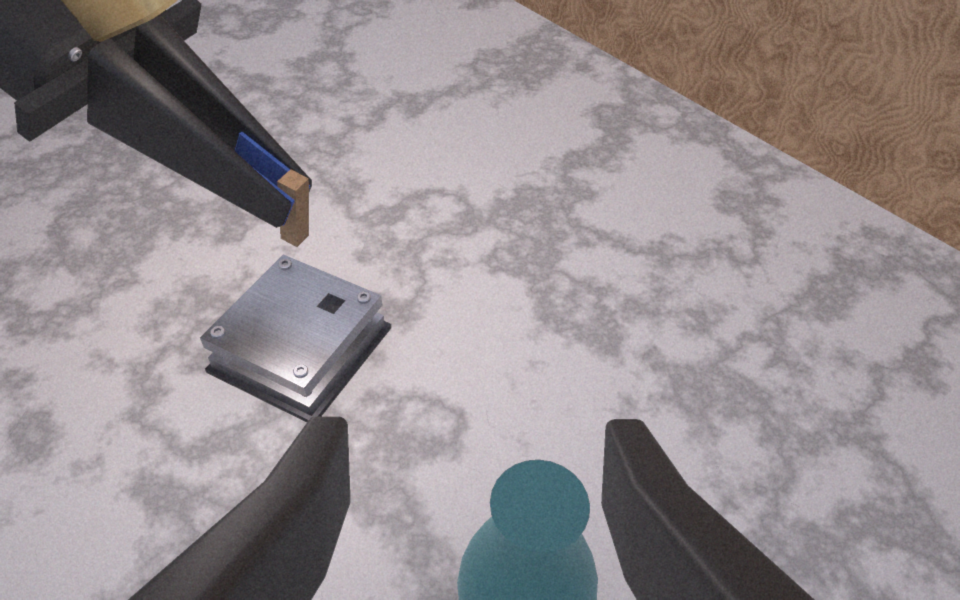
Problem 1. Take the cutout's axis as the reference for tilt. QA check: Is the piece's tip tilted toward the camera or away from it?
The tip is tilted 7° away from the camera.
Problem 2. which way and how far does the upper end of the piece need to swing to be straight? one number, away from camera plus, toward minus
+7°
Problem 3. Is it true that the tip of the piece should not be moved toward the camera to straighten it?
No
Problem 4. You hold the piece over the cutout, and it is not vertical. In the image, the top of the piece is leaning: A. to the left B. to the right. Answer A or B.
B
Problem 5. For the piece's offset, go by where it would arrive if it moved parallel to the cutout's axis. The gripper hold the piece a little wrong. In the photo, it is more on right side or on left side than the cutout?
Left side
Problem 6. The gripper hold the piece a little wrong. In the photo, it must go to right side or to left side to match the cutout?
Right side
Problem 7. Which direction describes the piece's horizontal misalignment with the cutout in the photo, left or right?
Left
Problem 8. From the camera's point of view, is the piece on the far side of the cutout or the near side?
The far side
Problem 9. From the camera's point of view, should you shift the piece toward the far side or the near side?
The near side
